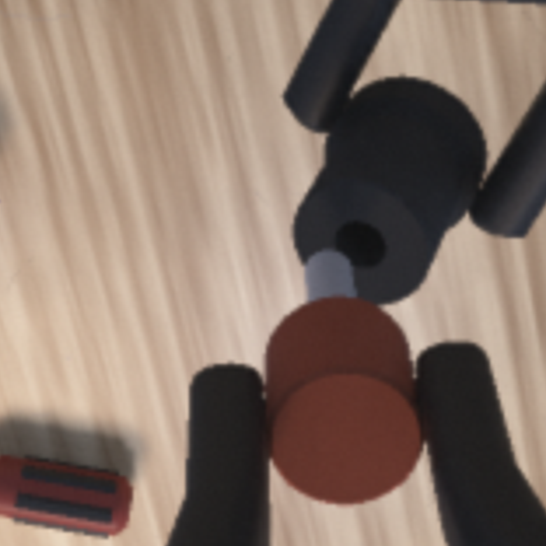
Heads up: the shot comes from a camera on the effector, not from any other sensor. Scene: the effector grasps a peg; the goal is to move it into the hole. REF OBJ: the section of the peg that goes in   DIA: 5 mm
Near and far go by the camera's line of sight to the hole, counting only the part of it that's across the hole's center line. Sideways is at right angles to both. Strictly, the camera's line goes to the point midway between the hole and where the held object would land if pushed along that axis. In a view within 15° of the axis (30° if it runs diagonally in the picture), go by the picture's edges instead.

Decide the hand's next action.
Swing the peg's tail end 16 deg to the left and 12 deg away from the viewer, pivoting on its tip. Move the peg 2 mm to the right and 3 mm toward the viewer. Then push it straight in.
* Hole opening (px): (360, 244)
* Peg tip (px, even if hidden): (327, 269)
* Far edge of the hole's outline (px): (350, 264)
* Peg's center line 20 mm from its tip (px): (339, 373)
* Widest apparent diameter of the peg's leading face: 36 px
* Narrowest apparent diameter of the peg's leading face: 33 px
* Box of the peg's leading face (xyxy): [309, 252, 346, 285]
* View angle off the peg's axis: 29 deg
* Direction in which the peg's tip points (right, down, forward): [0.00, -0.26, 0.97]
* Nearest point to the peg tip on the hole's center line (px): (353, 258)
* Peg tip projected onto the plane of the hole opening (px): (335, 255)
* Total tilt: 20 deg
